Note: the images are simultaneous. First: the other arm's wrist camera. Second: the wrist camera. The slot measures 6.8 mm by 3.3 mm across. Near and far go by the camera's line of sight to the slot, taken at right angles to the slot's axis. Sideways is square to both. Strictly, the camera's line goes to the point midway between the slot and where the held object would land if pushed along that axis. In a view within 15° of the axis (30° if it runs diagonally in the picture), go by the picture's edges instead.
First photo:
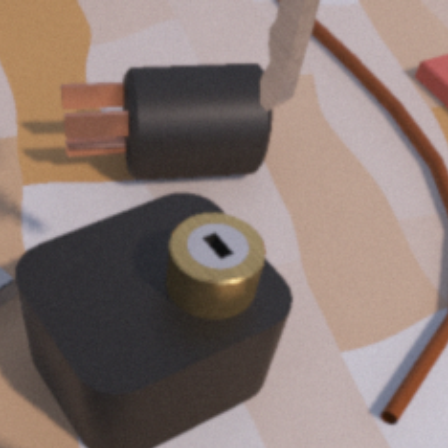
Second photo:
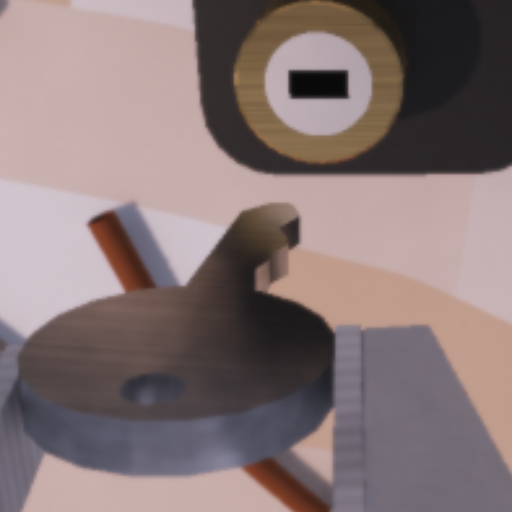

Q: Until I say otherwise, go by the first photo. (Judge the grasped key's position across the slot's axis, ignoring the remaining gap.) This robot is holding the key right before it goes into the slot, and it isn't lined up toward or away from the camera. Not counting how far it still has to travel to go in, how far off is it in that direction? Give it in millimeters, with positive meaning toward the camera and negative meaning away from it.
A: -3 mm
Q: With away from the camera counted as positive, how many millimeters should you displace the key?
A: -3 mm
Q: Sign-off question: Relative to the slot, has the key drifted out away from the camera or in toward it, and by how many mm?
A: Out away from the camera, 3 mm
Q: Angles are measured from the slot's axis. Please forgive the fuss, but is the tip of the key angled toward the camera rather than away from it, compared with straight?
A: No
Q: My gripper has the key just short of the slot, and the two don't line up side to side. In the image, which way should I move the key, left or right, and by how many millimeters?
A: Left, 4 mm
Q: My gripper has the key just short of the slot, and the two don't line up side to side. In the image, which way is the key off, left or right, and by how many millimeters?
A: Right, 4 mm
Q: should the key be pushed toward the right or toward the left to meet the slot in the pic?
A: toward the left
